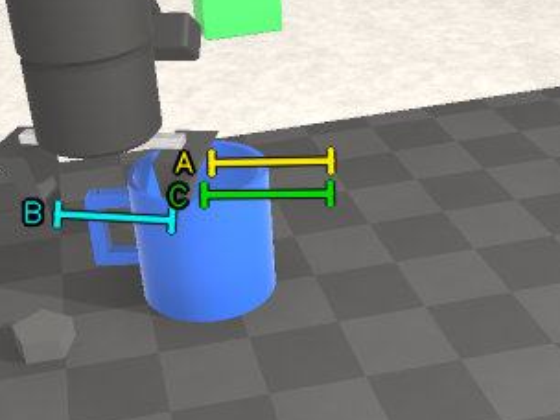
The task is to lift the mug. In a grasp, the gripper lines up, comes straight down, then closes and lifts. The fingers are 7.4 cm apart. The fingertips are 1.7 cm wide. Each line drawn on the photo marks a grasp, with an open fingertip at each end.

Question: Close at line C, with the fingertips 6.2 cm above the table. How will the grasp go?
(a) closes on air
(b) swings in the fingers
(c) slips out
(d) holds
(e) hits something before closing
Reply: d
